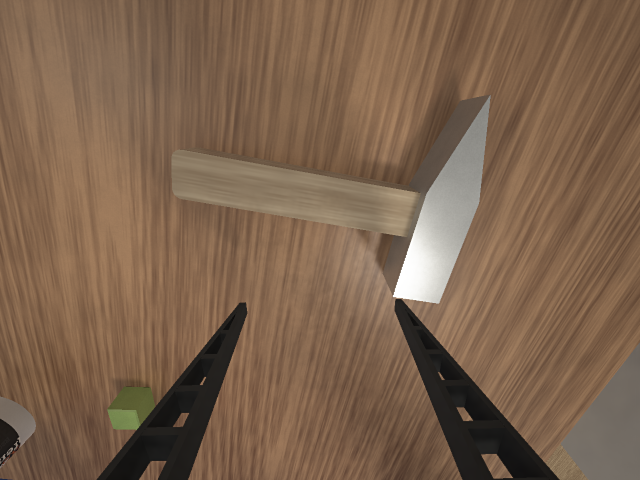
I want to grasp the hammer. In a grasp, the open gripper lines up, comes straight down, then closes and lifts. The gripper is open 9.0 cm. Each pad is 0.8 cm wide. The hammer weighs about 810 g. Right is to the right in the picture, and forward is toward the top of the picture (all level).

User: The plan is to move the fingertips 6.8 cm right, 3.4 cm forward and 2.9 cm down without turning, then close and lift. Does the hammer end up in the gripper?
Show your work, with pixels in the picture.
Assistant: Open fingertips: (354, 238) and (490, 235)
Their height above the table: 1.6 cm
Way in: clear.
The fingers overlap it by 1.5 cm from their tips.
Width at the pads: 3.7 cm
Once gripped, the pads press on it about 10° from head-on.
Weight: about 810 g
Center of mass: (421, 220), 1.1 cm horizontally from the middle of where it's gripped
The pads can hold that.
Answer: Yes

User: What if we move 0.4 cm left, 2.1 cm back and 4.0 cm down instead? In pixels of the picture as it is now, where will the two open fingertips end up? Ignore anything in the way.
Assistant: (256, 299) and (373, 297)
